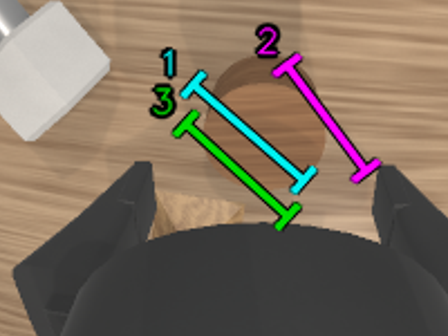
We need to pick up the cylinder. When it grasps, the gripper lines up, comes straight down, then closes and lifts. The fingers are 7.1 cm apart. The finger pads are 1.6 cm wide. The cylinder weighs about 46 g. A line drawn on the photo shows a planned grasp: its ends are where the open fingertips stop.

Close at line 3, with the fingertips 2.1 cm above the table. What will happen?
It slips out as the fingers close.
